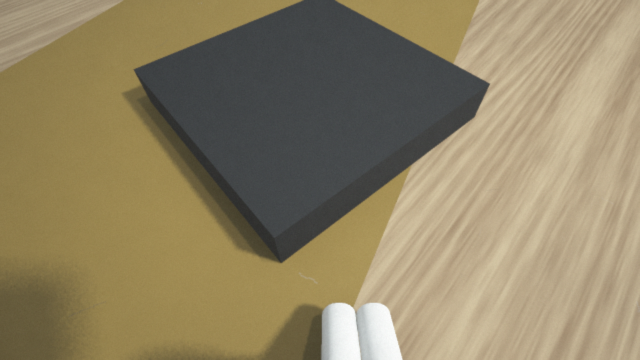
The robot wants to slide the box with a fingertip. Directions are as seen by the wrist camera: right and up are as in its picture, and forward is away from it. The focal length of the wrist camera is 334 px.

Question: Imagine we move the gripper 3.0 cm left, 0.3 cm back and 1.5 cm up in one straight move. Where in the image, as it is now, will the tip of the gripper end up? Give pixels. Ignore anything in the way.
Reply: [267, 272]

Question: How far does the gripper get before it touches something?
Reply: All the way

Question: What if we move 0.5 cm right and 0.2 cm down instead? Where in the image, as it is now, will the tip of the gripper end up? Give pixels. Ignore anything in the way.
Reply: [370, 319]
